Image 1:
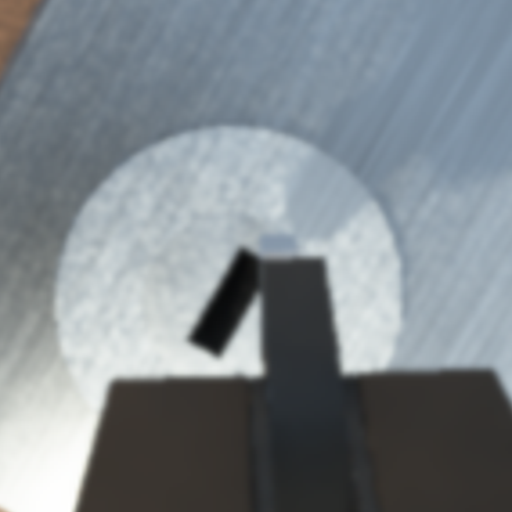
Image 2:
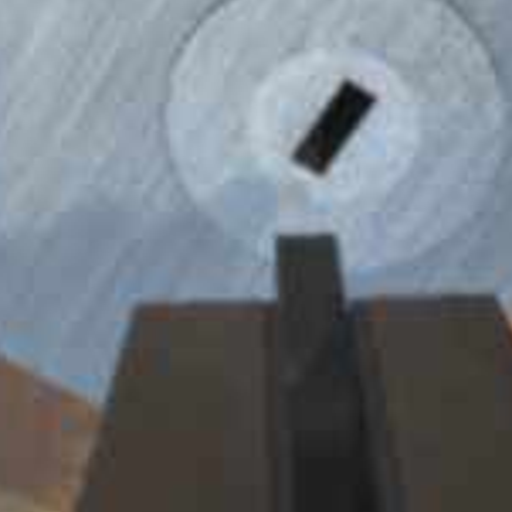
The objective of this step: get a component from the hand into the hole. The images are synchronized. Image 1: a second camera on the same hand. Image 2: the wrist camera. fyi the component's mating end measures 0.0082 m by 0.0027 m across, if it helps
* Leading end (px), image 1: [276, 249]
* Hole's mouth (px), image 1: [230, 303]
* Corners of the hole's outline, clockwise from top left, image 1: [240, 244], [276, 264], [220, 360], [184, 341]
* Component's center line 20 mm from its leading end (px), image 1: [286, 352]
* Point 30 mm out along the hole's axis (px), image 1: [283, 392]
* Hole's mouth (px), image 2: [333, 128]
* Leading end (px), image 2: [291, 215]
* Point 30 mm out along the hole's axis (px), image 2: [308, 342]
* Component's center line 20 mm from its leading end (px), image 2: [300, 317]
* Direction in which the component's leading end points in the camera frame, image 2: [0.02, -0.46, 0.89]
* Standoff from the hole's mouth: 5 mm
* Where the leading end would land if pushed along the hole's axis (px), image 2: [296, 181]
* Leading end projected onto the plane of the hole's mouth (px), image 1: [267, 238]
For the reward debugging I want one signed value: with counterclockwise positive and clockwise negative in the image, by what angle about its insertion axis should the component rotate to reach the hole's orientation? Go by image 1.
-32.2°
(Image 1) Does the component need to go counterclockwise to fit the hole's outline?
No
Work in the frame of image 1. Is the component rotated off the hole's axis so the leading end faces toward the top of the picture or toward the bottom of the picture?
Up
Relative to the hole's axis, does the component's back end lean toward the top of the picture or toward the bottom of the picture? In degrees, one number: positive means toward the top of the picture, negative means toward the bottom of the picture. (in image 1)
-10.6
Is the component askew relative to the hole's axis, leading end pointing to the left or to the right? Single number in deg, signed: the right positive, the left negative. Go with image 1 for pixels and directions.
5.9
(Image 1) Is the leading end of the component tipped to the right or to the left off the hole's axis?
Right
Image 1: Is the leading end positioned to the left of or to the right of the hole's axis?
Right
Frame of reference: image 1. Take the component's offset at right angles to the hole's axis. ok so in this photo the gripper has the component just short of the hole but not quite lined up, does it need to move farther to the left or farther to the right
farther to the left
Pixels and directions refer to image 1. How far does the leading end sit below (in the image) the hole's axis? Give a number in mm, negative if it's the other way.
-5
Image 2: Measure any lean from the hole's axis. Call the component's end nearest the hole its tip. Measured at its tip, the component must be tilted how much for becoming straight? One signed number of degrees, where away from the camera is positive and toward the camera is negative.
-11.1°
